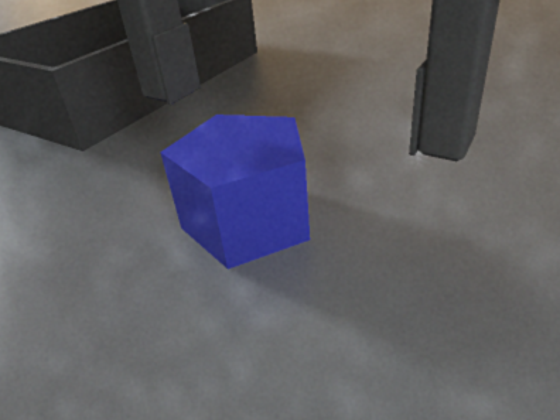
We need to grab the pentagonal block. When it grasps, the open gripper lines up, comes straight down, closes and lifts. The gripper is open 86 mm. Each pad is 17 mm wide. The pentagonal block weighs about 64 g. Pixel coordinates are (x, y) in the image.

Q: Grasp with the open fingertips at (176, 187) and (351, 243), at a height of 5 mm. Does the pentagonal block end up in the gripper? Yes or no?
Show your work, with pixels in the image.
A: Way in: clear.
The fingers overlap it by 32 mm from their tips.
Width at the pads: 51 mm
Once gripped, the pads press on it head-on.
Weight: about 64 g
Center of mass: (244, 184), 2 mm horizontally from the middle of where it's gripped
The pads can hold that.
Answer: Yes
